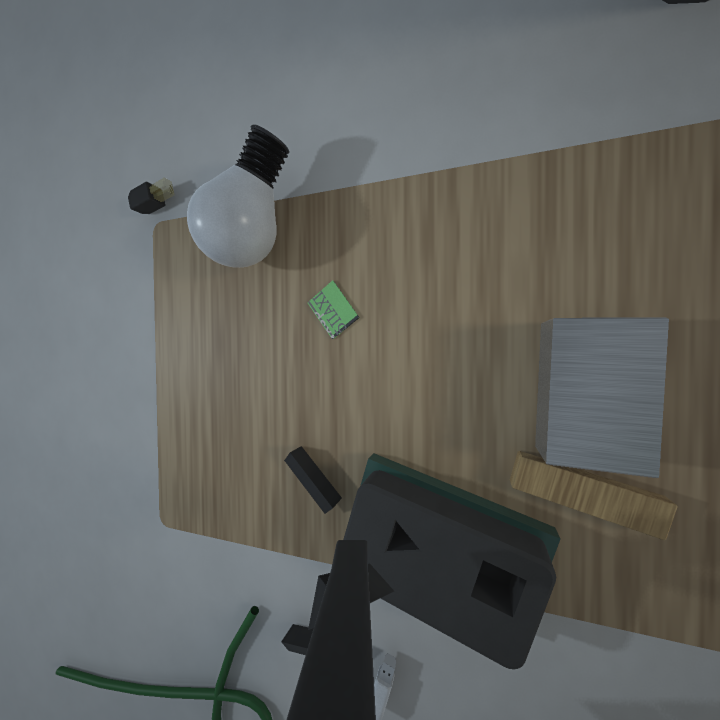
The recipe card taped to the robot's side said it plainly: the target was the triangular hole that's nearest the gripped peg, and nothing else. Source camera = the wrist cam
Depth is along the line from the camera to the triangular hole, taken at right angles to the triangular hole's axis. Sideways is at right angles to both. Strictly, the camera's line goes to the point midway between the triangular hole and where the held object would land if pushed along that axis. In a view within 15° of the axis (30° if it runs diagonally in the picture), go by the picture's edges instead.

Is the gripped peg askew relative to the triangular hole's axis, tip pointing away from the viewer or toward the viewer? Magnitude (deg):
23° away

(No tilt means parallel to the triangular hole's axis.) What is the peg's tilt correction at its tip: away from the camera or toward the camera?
The tip needs 23° toward the camera.

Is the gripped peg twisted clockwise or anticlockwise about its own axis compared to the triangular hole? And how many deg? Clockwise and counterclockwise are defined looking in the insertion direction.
17° anticlockwise

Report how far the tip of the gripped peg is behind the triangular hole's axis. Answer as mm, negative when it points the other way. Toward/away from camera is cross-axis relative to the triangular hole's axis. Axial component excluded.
3.6

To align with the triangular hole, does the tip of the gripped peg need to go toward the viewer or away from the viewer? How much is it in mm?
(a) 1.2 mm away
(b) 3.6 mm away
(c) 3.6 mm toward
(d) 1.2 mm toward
c

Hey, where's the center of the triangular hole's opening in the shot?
(400, 541)

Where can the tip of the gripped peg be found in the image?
(376, 585)

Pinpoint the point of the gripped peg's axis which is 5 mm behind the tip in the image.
(371, 587)

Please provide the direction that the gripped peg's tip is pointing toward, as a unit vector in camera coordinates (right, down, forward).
[0.39, 0.43, 0.81]

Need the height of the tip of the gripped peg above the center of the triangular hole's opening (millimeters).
32.1

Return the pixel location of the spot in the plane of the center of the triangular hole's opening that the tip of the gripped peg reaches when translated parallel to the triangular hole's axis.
(393, 544)

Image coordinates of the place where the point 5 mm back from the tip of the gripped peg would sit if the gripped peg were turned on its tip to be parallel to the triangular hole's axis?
(372, 593)
